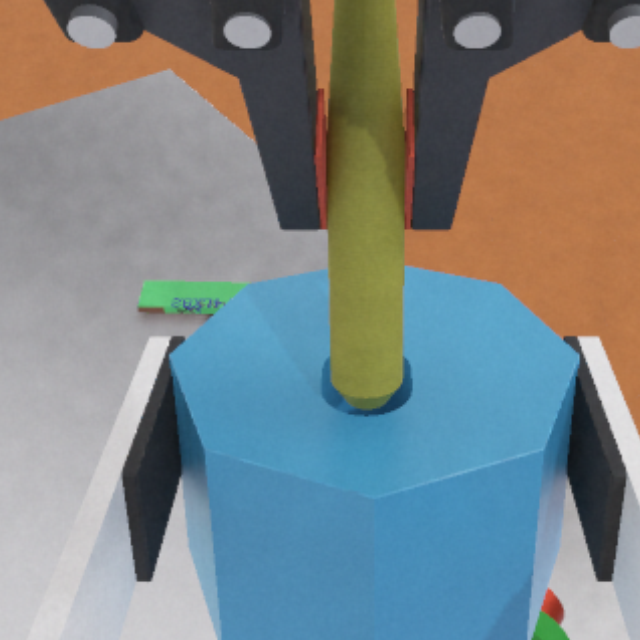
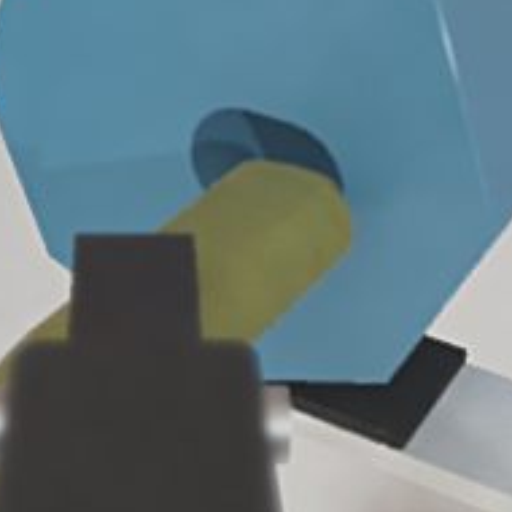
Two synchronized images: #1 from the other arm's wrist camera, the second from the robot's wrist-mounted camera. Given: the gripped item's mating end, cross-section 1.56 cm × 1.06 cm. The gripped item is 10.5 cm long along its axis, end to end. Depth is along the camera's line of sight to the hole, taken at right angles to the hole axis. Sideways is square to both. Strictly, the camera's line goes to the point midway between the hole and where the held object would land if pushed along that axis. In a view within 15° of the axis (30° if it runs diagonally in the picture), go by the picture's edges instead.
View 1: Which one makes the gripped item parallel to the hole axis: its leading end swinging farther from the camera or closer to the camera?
Farther

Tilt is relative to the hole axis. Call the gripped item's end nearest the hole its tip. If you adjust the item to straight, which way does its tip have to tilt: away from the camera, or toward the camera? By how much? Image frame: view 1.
Away from the camera, 2.5 degrees

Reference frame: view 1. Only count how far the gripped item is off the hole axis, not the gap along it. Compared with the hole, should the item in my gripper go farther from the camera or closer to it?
It should go farther from the camera.

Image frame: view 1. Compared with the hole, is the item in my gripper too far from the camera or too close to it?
It's too close to the camera.
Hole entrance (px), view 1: (366, 378)
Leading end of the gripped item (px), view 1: (367, 391)
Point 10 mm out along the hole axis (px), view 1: (366, 323)
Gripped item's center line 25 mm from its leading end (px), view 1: (366, 239)
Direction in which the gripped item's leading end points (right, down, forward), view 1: [0.00, 0.93, 0.36]
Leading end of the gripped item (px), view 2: (307, 196)
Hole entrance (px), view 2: (264, 172)
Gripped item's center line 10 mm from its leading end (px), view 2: (259, 238)
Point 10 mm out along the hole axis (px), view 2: (219, 213)
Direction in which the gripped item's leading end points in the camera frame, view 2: [0.58, -0.47, 0.67]
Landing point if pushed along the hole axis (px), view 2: (315, 188)
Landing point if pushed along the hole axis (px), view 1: (367, 402)
